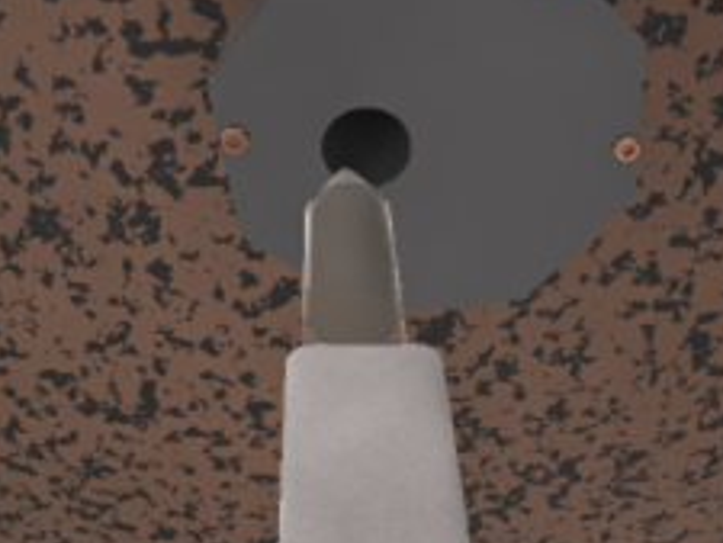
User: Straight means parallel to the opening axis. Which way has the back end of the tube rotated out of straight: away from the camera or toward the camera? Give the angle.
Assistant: Away from the camera, 3°

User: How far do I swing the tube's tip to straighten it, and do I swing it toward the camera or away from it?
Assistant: 3°, away from the camera

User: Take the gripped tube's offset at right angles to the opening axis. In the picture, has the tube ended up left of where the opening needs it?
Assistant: Yes
